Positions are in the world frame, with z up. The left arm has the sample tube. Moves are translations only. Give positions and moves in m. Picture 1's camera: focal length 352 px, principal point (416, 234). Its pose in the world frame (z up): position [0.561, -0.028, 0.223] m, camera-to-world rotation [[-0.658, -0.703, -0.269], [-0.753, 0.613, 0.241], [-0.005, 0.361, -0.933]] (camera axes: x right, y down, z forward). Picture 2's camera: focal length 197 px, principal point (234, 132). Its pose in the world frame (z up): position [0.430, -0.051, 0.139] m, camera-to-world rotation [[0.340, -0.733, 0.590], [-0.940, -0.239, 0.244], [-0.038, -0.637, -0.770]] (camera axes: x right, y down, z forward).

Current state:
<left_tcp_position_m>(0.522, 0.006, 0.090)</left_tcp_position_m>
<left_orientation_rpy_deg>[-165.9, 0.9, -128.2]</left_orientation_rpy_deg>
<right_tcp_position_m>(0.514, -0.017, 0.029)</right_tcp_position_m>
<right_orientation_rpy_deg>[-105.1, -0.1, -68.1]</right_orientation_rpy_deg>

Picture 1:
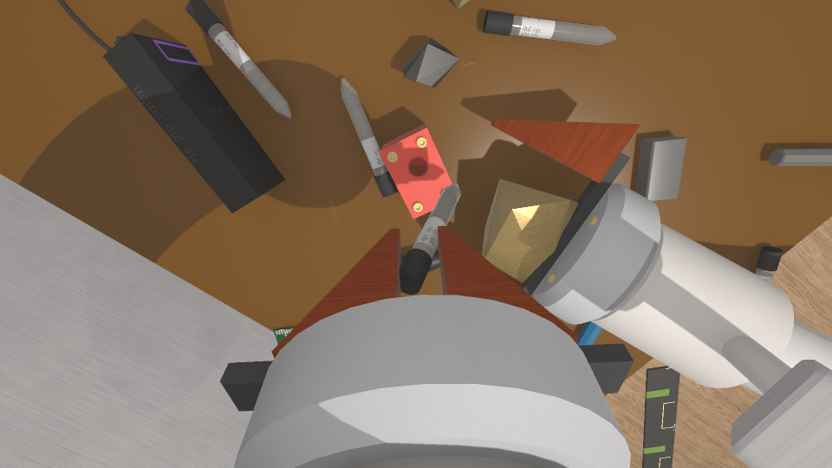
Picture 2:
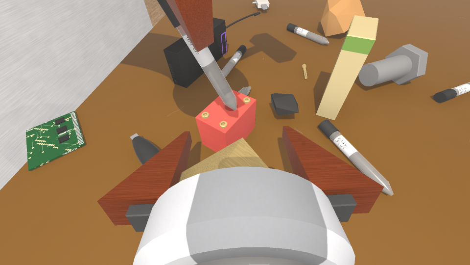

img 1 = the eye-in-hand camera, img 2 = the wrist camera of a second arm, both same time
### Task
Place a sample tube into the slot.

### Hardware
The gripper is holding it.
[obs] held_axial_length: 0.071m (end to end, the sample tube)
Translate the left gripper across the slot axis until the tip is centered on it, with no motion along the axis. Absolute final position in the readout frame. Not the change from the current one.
(0.539, 0.016, 0.090)
